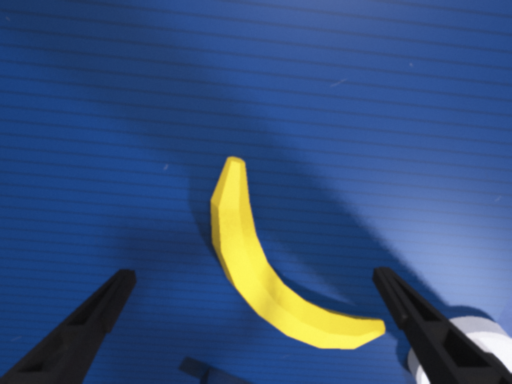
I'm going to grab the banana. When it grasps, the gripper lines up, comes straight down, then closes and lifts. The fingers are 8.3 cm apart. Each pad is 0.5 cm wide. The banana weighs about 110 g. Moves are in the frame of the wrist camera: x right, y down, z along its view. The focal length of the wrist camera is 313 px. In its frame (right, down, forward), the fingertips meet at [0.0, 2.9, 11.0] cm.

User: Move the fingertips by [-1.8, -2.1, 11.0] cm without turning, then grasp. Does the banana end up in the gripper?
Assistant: Yes.

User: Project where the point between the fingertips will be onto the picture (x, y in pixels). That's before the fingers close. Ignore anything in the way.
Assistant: [229, 203]

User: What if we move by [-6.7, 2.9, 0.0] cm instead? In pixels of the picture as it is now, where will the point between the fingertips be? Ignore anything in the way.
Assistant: [64, 358]

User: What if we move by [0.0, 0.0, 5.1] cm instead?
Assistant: [254, 248]

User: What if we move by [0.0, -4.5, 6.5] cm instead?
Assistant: [255, 163]
